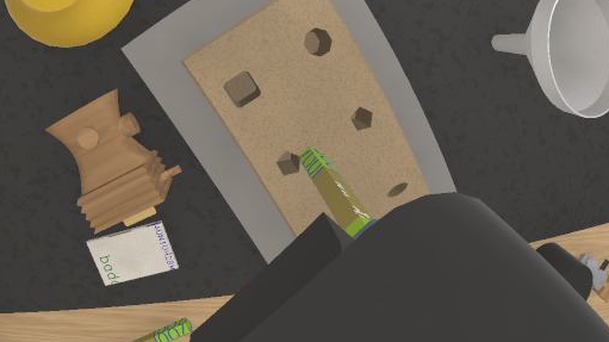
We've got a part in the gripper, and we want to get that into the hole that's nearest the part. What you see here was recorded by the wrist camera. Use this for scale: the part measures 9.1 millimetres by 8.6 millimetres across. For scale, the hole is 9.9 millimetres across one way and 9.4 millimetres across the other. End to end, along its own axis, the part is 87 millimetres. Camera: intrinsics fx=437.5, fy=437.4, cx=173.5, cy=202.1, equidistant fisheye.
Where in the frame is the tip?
(310, 158)
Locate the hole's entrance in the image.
(289, 163)
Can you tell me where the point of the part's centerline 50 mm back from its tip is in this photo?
(356, 225)
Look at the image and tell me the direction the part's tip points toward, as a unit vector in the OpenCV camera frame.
[0.03, -0.44, 0.90]
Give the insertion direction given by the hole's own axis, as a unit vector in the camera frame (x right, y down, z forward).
[0.10, -0.34, 0.94]
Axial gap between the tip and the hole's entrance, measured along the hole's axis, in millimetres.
10.2 mm
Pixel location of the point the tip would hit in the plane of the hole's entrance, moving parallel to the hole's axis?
(305, 151)
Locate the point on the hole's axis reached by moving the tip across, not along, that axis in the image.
(293, 171)
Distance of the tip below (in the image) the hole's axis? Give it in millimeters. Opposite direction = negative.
-5.1
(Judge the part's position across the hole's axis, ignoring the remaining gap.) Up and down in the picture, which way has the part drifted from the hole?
Up
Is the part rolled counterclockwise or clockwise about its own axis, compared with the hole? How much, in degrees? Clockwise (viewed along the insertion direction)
Clockwise, 2°
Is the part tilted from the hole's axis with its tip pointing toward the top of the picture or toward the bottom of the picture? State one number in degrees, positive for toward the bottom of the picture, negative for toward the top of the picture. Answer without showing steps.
-7
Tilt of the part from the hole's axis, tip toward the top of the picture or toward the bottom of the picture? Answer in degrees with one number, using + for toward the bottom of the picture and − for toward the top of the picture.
-7
